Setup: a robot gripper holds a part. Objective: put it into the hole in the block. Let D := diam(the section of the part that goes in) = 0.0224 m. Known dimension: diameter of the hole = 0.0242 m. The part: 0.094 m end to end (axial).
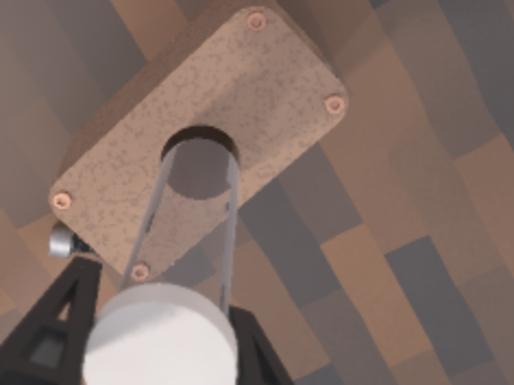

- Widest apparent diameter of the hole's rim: 81 px
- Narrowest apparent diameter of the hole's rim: 75 px
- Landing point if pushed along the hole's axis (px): (199, 156)
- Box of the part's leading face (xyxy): [164, 141, 235, 207]
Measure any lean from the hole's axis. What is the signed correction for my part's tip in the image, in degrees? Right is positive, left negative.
-5°
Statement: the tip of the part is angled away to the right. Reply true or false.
true
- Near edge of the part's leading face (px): (198, 141)
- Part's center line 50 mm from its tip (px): (182, 255)
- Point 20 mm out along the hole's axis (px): (201, 189)
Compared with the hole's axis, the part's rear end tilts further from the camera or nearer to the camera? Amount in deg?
Nearer, 1°
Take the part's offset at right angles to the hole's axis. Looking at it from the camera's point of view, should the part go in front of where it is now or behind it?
behind
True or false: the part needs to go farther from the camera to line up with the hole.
True
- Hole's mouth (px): (200, 163)
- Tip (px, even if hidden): (199, 174)
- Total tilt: 5°
